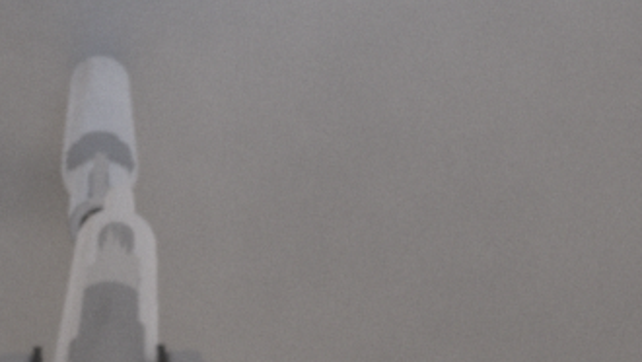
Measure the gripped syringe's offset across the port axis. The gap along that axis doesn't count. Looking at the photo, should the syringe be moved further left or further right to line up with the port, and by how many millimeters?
Further left, 3.1 mm

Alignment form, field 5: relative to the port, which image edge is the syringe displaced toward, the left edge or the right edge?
Right edge

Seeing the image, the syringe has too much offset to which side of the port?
The right

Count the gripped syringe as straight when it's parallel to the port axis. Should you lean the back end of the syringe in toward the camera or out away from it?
away

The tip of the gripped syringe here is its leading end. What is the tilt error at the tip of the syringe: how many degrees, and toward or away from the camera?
2° away from the camera

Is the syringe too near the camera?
Yes

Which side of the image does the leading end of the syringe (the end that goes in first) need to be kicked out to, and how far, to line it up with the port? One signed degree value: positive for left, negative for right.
2°

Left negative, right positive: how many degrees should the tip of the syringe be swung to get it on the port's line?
-2°
